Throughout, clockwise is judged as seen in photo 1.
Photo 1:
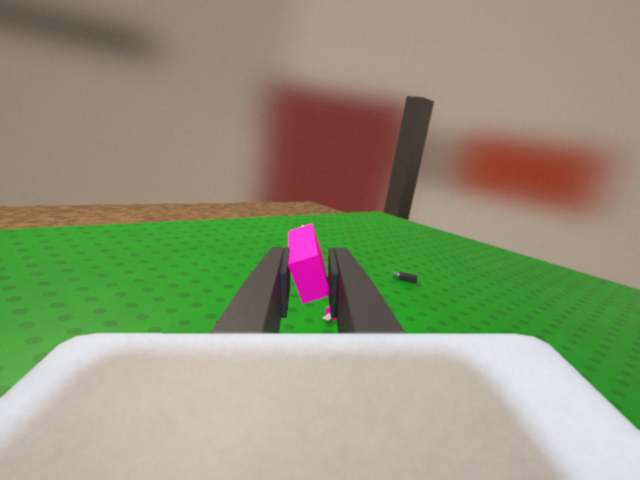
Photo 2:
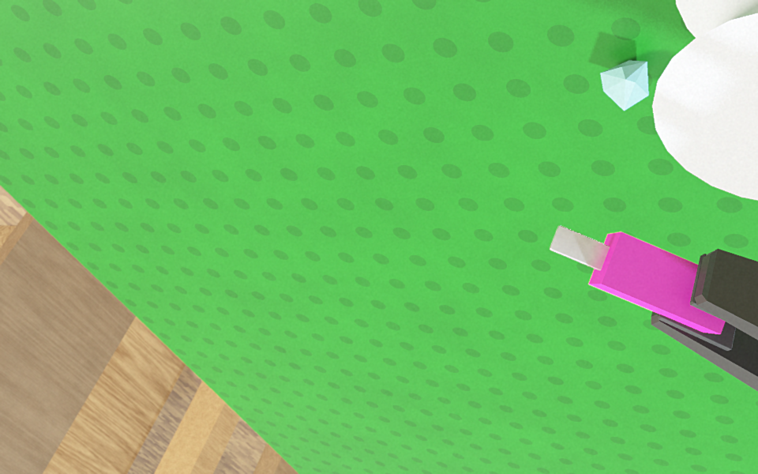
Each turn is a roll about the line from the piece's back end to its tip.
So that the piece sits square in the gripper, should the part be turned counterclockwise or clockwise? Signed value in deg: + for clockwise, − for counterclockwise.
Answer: +18.4
